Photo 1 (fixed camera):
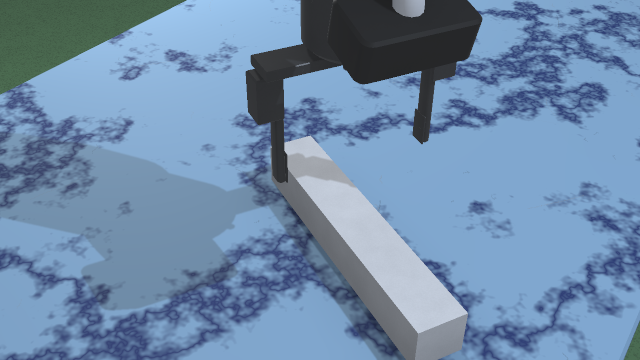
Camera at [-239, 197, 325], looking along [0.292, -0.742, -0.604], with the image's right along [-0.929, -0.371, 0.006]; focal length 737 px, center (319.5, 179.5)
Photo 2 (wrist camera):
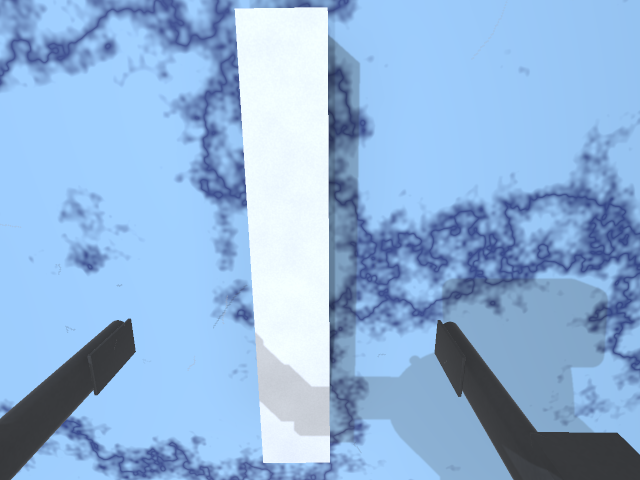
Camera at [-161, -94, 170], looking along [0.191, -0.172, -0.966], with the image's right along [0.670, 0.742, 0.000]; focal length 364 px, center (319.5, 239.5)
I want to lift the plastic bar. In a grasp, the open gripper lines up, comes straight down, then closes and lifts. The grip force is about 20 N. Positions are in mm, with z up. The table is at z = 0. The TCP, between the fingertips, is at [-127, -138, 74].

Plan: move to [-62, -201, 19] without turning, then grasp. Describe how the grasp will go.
It's held firmly, and lifts cleanly.

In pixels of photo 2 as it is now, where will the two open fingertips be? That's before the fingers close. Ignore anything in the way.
[205, 440] and [380, 441]

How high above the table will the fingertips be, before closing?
19 mm

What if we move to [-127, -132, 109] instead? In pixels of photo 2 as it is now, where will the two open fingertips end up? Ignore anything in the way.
[66, 406] and [515, 408]

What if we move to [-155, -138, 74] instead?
[57, 268] and [375, 270]

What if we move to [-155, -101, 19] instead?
[208, 164] and [425, 165]

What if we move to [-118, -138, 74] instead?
[156, 355] and [453, 356]
